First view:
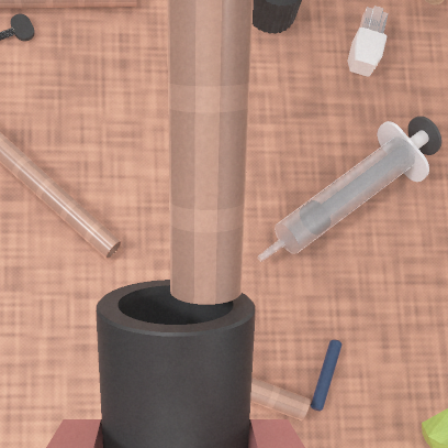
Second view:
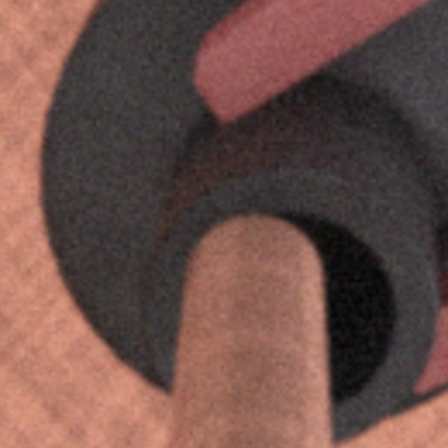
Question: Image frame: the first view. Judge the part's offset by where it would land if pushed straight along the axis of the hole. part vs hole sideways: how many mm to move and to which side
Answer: 4.6 mm, left
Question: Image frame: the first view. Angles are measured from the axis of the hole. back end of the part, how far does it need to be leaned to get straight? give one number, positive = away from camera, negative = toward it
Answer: +3°
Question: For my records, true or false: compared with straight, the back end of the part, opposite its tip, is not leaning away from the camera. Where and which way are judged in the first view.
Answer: True
